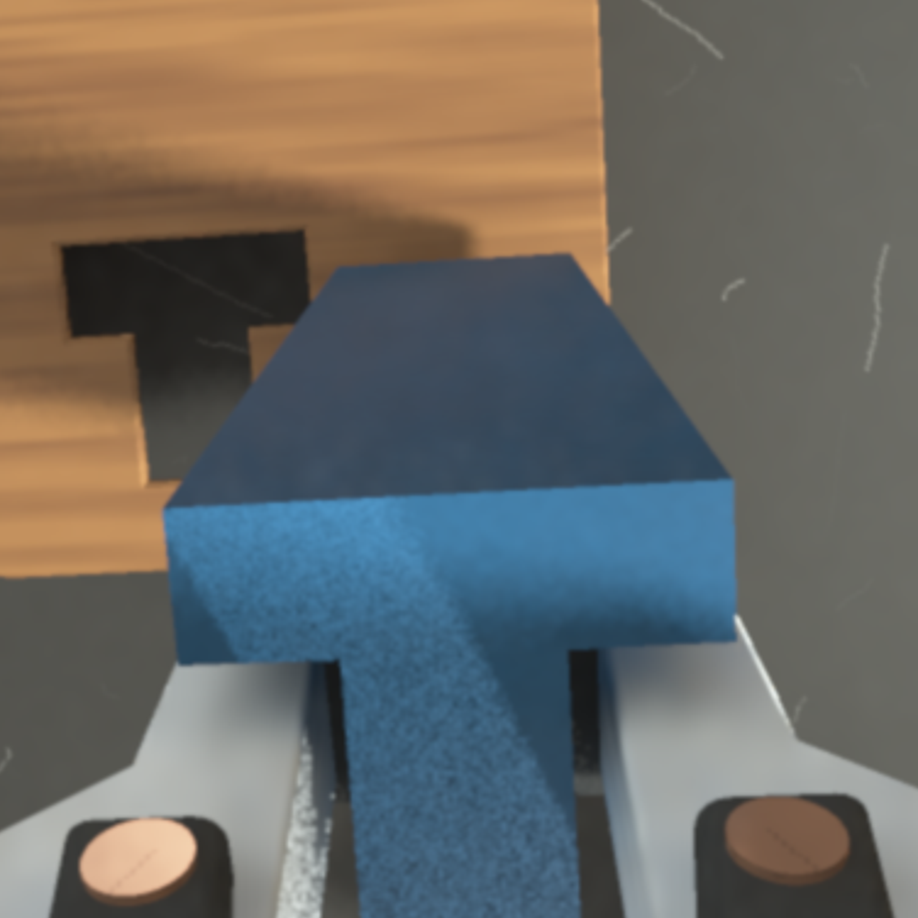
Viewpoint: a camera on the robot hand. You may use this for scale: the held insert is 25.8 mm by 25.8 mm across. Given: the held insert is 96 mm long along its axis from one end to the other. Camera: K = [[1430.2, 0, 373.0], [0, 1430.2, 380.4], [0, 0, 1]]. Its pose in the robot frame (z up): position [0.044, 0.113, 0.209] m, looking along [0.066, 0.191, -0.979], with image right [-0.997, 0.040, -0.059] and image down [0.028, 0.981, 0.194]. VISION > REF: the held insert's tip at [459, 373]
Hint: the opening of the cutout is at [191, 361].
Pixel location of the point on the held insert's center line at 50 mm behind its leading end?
[459, 493]
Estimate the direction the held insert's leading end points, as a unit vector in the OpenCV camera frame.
[0.06, -0.19, 0.98]
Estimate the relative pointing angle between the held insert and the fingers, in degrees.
9.9 degrees
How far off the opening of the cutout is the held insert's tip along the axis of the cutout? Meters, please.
Can't tell exactly from nearly end-on: roughly 0.0010 to 0.0190 m. A look from the side would settle it.
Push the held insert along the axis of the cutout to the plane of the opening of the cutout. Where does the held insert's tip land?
[459, 361]
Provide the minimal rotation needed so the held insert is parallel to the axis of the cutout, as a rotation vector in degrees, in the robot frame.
[0, 0, 0]
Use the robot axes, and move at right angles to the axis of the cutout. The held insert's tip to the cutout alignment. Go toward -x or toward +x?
+x
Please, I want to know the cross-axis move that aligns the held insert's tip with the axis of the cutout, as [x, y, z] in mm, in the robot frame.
[31.9, -1.0, 0.0]
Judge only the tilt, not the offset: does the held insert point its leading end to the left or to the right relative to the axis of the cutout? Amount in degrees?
0.0 degrees
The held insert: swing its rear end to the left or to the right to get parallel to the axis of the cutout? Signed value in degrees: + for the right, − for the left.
0.0
